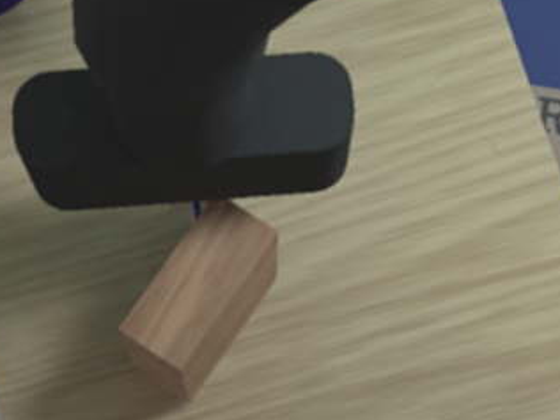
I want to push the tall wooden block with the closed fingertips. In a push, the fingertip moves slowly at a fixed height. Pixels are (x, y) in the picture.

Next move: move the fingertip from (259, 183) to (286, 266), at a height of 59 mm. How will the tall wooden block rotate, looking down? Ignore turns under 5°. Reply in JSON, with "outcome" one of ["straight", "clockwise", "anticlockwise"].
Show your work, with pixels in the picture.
In the picture, it goes mostly down.
The center of mass is at (202, 302). Projected to the push's height, it's at (200, 287).
The push's line passes right of the center of mass.
Pushing down, right of the center of mass, turns it clockwise.
Answer: {"outcome": "clockwise"}
